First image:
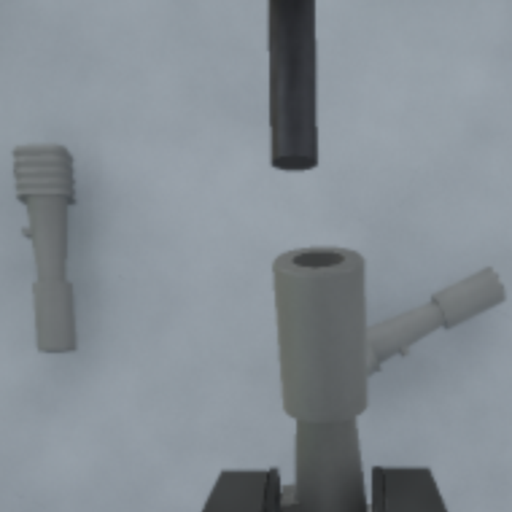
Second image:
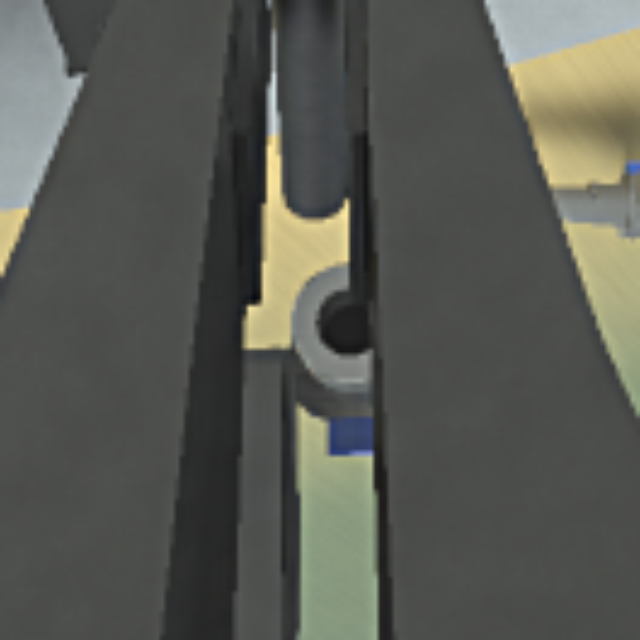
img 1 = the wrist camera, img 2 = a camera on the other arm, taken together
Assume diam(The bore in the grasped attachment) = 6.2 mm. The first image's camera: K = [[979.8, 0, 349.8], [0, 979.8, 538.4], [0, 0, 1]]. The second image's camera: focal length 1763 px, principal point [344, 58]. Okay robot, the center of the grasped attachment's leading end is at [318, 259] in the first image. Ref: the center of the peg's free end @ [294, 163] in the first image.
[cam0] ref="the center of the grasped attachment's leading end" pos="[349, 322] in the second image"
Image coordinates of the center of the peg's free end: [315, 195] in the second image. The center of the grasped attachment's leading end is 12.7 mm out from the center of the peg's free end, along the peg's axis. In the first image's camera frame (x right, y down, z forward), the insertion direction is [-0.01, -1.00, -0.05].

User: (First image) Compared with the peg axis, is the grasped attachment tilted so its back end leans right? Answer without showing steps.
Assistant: yes
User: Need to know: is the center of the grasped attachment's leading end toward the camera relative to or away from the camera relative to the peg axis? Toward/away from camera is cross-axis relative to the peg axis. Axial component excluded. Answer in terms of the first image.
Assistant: toward
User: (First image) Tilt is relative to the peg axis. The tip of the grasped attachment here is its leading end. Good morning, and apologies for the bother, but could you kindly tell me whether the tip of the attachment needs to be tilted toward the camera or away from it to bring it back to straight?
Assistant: Away
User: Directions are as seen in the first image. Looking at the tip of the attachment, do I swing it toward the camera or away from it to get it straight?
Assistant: Away
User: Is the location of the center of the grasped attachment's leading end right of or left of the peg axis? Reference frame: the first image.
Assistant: right
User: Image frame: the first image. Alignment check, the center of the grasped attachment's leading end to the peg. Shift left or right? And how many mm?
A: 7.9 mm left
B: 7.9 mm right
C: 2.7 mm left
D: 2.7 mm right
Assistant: C
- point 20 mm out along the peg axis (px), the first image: [297, 328]
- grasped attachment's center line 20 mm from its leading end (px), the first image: [325, 413]
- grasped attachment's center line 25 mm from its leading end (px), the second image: [354, 342]
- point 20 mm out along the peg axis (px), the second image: [320, 326]
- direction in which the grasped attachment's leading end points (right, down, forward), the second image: [-0.02, -0.23, -0.97]
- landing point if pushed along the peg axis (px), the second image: [348, 236]
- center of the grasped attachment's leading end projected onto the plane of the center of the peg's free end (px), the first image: [316, 149]
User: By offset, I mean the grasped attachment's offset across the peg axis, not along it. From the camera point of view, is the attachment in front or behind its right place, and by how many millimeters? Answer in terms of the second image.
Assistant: In front, 4.7 mm
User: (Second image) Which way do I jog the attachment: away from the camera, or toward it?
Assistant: away
